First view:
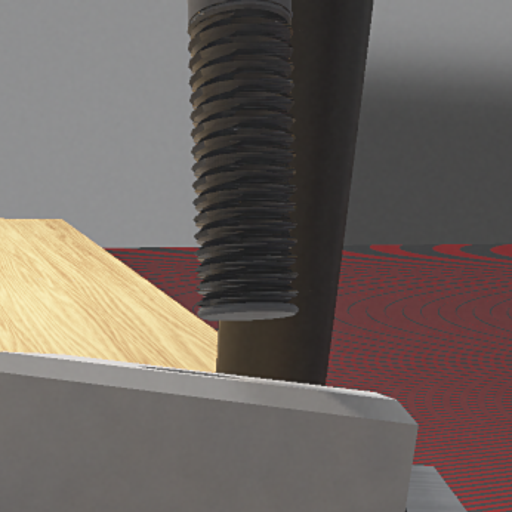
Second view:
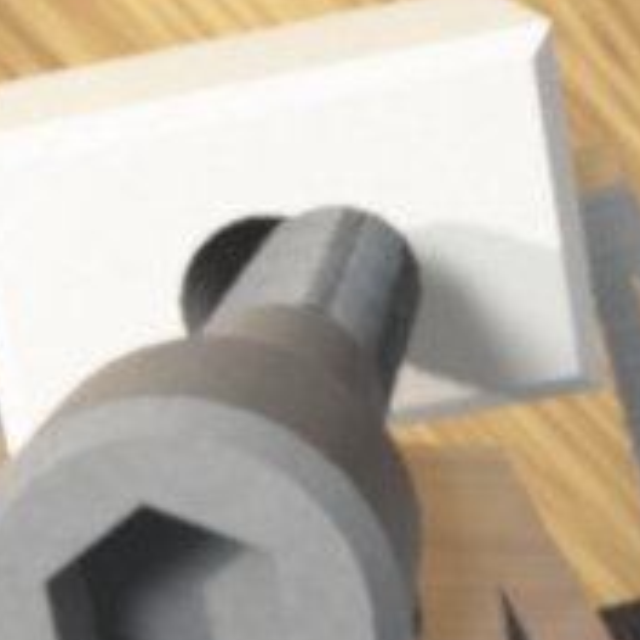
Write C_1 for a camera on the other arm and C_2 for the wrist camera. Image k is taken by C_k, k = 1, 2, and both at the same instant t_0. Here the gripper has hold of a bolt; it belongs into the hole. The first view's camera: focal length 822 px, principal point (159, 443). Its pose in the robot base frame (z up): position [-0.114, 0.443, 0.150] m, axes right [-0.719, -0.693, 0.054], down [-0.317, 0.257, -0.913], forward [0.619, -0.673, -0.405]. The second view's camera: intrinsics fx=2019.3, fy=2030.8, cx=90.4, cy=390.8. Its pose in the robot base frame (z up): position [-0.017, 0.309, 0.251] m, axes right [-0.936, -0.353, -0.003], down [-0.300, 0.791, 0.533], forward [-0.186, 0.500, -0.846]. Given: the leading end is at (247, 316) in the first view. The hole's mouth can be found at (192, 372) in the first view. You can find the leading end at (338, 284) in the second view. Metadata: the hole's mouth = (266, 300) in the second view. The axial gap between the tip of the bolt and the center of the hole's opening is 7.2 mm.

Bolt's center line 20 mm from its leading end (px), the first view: (242, 139)
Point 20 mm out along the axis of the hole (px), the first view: (214, 195)
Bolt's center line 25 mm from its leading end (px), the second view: (295, 372)
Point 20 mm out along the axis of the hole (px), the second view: (273, 366)
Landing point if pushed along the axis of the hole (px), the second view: (332, 265)
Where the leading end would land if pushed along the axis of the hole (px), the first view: (239, 378)
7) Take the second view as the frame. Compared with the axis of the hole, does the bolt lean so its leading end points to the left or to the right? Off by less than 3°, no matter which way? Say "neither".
Right
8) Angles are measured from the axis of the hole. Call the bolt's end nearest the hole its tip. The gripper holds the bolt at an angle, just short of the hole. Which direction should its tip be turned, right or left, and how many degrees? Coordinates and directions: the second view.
Left, 9 degrees
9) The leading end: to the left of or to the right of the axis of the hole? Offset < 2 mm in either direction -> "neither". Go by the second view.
Right
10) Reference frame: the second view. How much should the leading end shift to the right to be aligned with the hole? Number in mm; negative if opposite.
-4.8
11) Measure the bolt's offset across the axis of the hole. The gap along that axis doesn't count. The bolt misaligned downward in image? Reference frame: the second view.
No
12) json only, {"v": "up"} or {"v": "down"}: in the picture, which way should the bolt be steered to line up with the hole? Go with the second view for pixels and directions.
{"v": "down"}
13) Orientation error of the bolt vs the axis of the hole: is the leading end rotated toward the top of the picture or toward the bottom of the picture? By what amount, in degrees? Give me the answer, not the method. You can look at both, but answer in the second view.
0°
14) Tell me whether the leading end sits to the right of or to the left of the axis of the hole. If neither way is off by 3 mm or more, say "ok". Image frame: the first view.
Right
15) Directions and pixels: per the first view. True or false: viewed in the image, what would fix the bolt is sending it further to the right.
False
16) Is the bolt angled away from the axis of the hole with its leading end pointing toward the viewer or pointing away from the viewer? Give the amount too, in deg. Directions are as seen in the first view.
2° toward
